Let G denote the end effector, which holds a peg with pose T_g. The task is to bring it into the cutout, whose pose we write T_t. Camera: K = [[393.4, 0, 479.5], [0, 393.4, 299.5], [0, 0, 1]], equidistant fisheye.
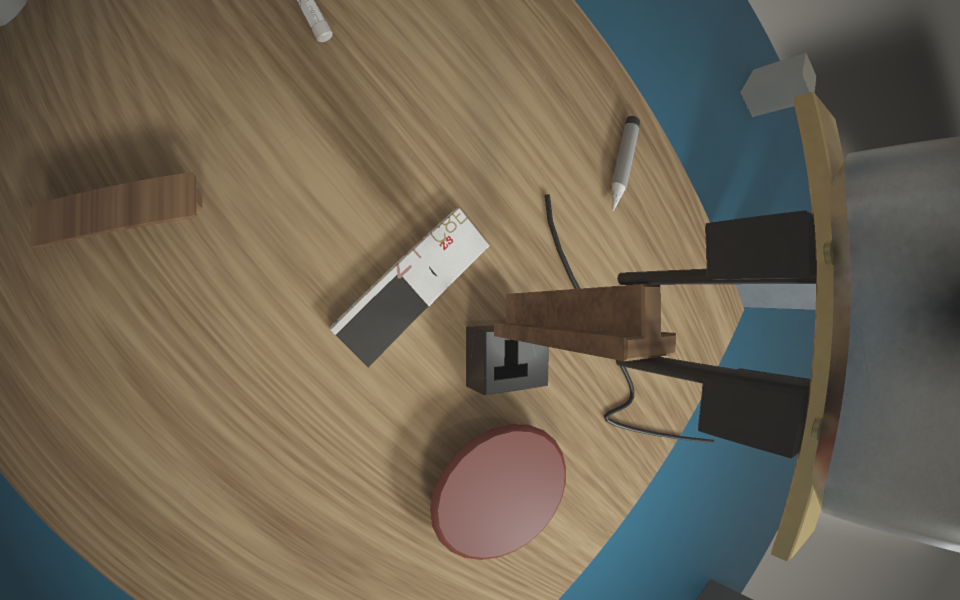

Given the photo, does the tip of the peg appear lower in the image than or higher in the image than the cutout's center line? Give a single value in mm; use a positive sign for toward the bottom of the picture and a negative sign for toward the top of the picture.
-25.2
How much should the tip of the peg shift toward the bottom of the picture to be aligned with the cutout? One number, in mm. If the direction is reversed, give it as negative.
25.2
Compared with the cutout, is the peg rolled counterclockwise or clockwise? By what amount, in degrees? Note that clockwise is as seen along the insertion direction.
0 degrees
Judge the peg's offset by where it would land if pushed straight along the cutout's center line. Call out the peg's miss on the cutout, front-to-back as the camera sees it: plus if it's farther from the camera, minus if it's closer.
-15.3 mm
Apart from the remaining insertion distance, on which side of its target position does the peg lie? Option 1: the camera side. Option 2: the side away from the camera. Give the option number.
1
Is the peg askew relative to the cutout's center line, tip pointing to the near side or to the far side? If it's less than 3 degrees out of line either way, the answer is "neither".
Far side
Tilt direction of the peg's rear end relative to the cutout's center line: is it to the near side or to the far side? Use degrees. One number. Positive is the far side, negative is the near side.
-8
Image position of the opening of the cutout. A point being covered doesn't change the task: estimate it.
(511, 359)
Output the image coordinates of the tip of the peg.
(512, 314)
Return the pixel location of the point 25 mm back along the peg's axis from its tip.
(533, 315)
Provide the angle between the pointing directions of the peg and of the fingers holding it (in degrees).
6 degrees
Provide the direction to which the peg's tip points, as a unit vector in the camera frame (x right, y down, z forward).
[-0.32, 0.01, 0.95]
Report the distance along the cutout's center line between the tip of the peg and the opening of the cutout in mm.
16.1 mm
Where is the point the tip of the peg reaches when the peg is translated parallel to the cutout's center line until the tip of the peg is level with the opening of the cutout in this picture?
(498, 313)
